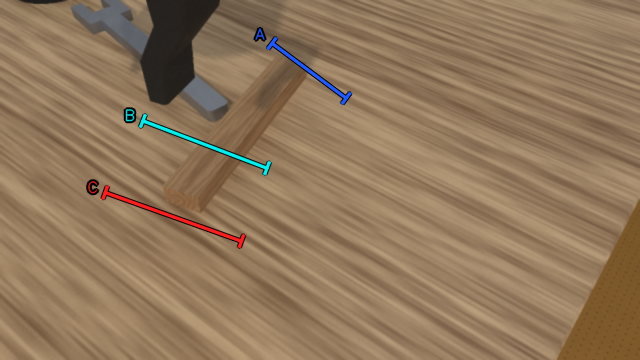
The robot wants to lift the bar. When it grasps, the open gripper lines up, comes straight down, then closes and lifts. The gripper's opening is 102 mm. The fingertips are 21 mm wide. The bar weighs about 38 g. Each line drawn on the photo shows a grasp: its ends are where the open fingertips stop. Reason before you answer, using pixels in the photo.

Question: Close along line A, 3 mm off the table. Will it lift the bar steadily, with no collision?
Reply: Open fingertips: (272, 43) and (346, 98)
Way in: clear.
The fingers overlap it by 12 mm from their tips.
They only catch its edge, so the first finger pushes it aside.
Answer: No.
